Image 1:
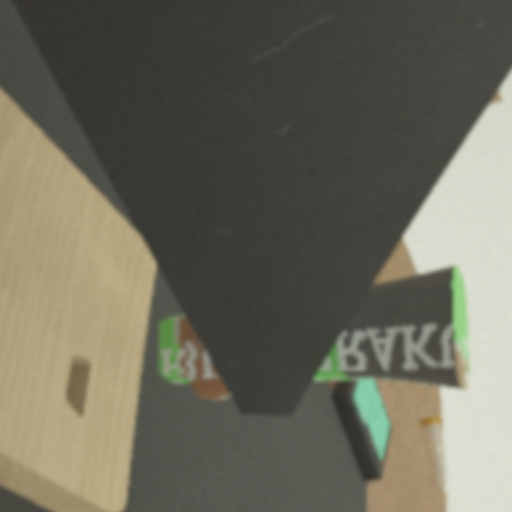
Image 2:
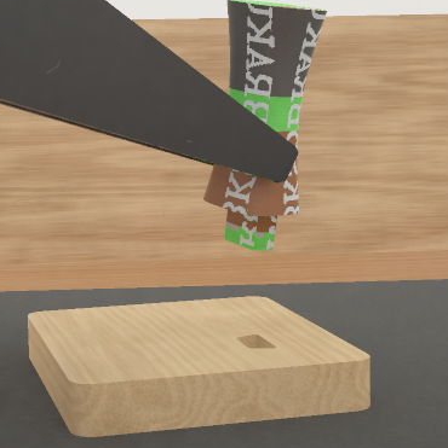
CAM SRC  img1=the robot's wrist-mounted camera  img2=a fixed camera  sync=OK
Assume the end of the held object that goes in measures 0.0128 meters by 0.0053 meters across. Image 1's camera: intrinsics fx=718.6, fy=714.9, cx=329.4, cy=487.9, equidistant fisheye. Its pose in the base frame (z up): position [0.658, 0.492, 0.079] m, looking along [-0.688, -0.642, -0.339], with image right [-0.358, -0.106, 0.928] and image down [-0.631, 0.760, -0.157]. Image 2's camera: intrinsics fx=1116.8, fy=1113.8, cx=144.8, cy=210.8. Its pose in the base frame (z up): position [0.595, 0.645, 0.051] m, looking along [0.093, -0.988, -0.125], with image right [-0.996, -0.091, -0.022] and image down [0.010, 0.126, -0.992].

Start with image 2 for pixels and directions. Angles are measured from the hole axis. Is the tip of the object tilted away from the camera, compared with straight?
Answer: Yes
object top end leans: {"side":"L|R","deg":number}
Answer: {"side":"R","deg":8}
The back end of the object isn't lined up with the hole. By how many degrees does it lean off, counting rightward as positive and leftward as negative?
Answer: +8°
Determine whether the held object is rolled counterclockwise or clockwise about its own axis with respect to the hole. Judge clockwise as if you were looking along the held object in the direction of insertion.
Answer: Counterclockwise
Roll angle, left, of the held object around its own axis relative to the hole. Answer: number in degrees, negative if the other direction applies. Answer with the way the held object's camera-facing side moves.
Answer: -25
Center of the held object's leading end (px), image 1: x=166, y=349
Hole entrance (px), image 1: x=78, y=382
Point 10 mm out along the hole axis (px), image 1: x=116, y=371
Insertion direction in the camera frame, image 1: [-0.93, 0.16, 0.34]
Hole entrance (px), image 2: x=254, y=341
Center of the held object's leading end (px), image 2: x=245, y=244
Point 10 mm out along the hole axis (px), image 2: x=254, y=299
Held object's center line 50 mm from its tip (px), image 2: x=274, y=23
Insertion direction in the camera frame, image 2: [0.02, 0.99, 0.12]
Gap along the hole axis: 22.9 mm
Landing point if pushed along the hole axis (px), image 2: x=247, y=342
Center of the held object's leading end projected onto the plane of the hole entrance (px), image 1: x=73, y=377
